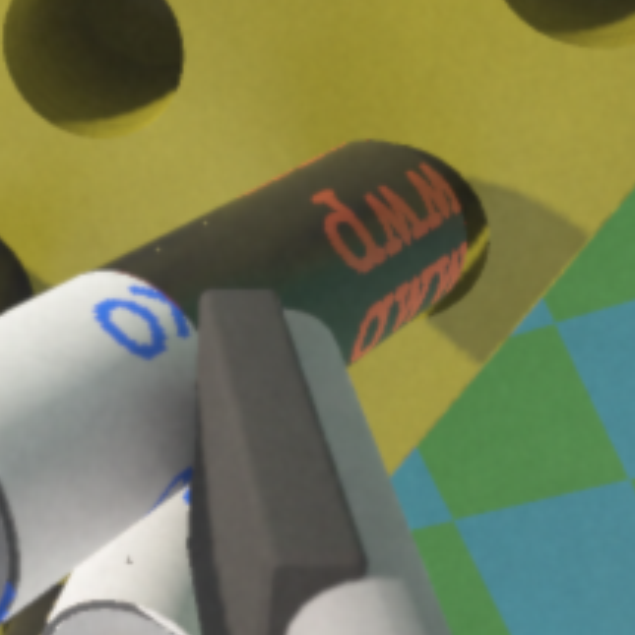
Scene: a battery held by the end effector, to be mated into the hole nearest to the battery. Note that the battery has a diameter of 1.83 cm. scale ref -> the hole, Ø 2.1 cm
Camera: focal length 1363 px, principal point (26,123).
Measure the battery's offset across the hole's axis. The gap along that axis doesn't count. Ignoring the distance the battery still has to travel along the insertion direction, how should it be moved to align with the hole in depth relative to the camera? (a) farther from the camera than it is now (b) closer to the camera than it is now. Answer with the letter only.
a
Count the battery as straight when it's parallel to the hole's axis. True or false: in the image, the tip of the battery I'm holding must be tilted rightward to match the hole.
False
